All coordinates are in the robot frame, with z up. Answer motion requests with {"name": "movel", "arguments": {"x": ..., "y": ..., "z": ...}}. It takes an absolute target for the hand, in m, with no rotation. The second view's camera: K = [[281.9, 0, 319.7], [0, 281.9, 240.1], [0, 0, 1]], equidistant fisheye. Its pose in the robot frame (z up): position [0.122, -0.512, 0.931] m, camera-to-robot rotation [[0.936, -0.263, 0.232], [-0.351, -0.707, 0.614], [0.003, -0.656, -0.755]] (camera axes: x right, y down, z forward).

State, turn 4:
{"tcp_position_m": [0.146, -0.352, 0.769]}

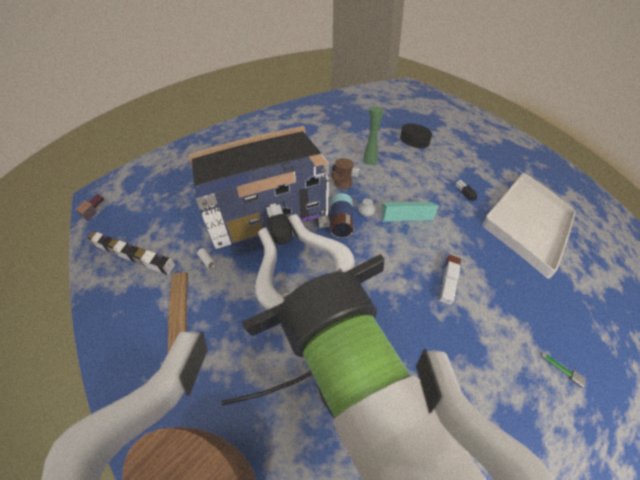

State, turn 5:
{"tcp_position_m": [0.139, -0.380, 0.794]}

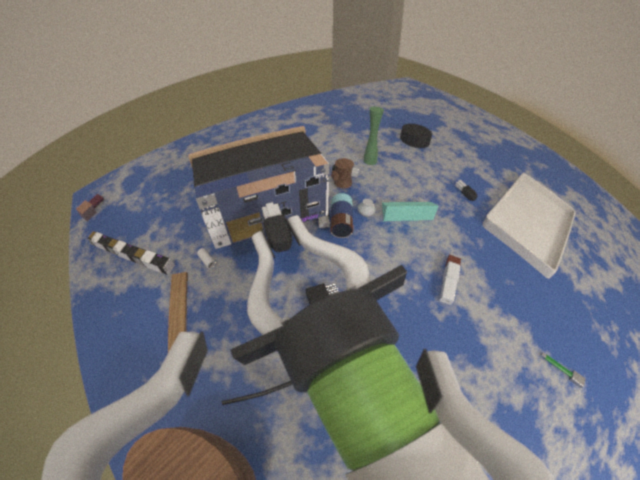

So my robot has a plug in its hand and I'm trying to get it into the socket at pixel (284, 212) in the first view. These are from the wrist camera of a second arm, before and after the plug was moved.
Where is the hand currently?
[0.139, -0.380, 0.794]
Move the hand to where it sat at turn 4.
{"name": "movel", "arguments": {"x": 0.146, "y": -0.352, "z": 0.769}}
